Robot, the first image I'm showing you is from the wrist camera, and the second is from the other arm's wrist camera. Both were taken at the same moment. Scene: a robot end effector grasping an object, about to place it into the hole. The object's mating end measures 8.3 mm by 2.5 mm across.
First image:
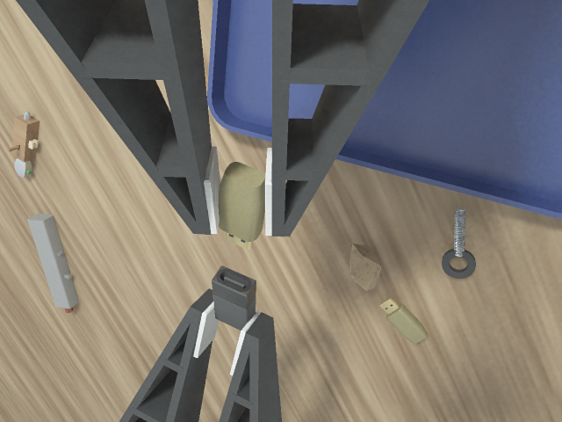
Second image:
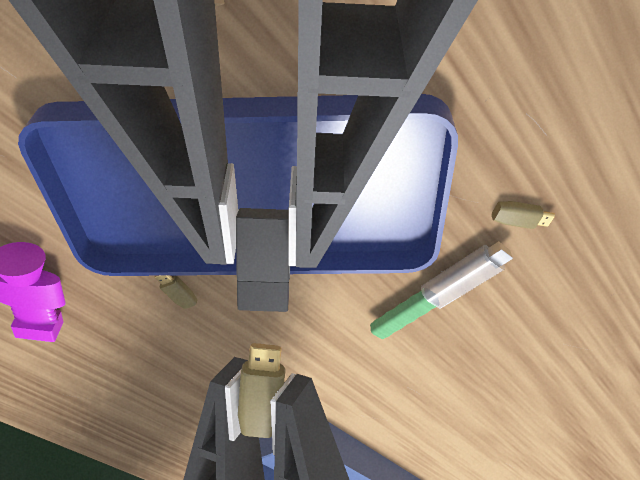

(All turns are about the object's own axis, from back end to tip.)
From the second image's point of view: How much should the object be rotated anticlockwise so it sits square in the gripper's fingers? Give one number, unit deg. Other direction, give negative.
-23.2
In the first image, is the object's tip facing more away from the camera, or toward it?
Away
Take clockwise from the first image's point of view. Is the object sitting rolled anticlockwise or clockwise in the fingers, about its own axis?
Clockwise
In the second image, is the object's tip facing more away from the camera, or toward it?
Toward
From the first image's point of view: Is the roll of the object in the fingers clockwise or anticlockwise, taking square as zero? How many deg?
23.2° clockwise
